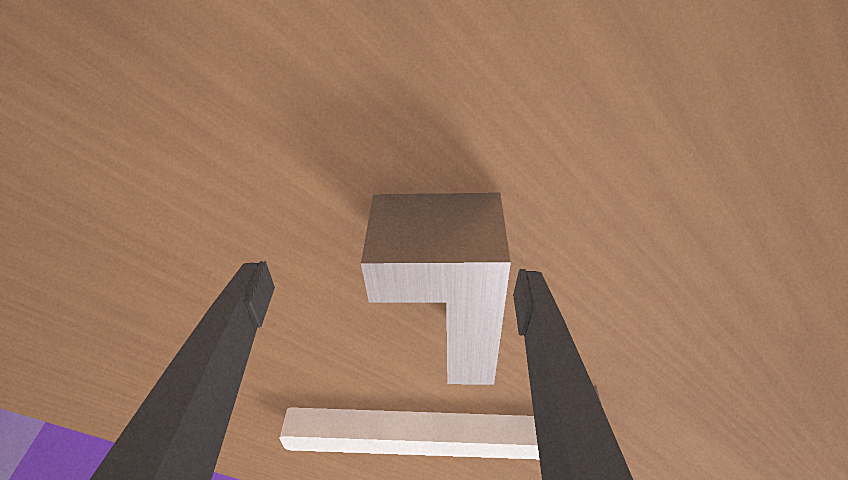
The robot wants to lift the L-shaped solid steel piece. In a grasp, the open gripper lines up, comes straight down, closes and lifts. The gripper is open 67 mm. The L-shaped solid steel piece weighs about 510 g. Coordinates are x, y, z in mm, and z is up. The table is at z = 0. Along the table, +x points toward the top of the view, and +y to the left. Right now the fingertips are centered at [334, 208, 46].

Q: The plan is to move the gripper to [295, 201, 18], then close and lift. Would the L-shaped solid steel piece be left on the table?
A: No

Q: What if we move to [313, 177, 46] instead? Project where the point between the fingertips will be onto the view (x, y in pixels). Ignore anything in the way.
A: [498, 326]
